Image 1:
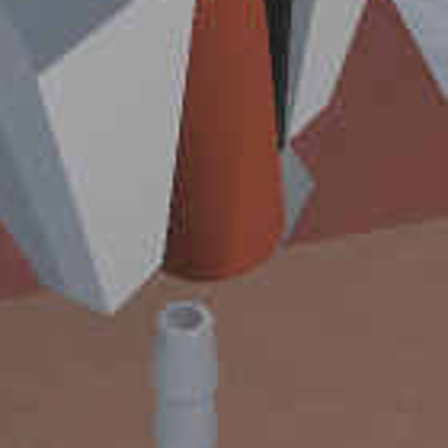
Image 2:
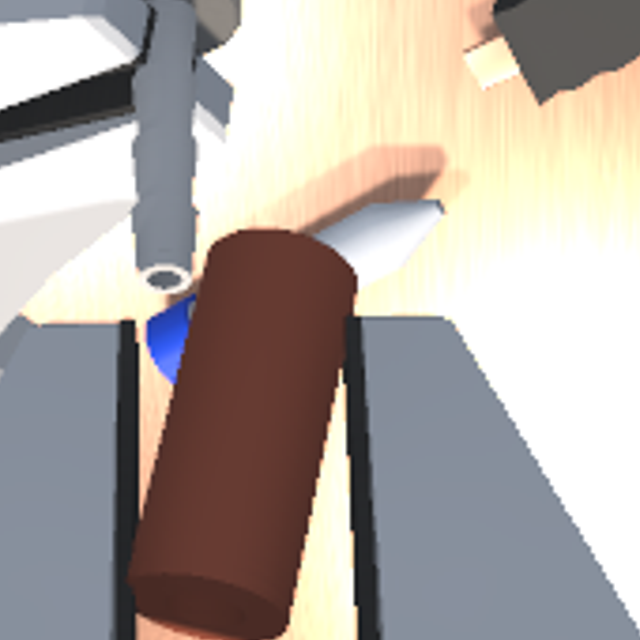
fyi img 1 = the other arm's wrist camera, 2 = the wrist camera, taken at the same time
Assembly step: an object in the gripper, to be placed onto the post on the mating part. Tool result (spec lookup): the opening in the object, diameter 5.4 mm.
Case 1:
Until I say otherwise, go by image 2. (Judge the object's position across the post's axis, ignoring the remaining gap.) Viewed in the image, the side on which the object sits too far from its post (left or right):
Right

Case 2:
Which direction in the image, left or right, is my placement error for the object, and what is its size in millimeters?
Right, 8 mm

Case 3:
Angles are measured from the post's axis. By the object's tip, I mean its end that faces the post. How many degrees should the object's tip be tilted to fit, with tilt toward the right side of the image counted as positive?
-12.6°

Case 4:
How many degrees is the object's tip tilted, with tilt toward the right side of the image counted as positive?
12.6°

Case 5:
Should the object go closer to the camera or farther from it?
Farther
